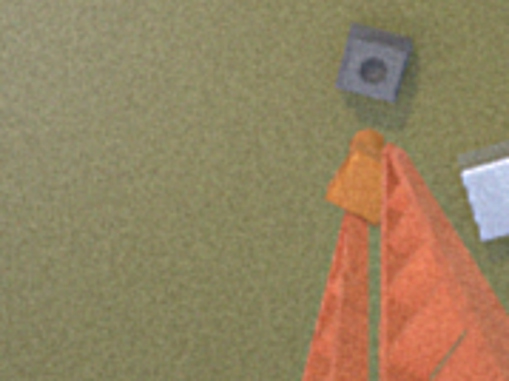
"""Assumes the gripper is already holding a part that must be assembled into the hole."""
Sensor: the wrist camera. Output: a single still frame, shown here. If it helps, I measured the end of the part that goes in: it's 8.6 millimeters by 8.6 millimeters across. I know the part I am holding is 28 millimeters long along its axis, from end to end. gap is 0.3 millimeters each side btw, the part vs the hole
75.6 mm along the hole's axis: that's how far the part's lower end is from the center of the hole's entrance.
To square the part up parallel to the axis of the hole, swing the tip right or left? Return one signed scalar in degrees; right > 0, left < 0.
0
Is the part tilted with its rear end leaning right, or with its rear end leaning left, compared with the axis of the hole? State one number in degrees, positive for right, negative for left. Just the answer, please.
0
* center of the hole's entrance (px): (373, 70)
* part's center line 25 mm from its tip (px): (367, 186)
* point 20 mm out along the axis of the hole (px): (373, 87)
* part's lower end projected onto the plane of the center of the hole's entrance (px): (370, 66)
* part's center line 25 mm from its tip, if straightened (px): (367, 187)
